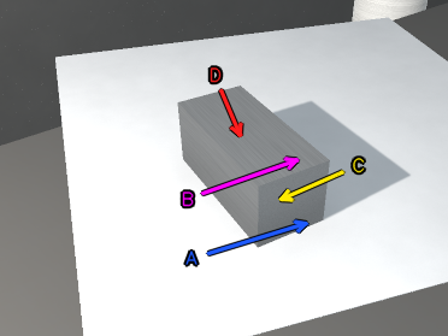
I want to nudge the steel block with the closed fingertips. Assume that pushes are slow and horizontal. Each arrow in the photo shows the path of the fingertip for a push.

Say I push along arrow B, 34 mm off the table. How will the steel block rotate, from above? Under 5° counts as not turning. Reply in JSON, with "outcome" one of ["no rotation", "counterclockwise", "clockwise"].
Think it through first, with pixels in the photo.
The push goes from (202, 193) to (296, 160).
In the photo, it goes mostly right.
The center of mass is at (248, 159). Projected to the push's height, it's at (248, 146).
The push's line passes below the center of mass.
Pushing right, below the center of mass, turns it counterclockwise.
Answer: {"outcome": "counterclockwise"}
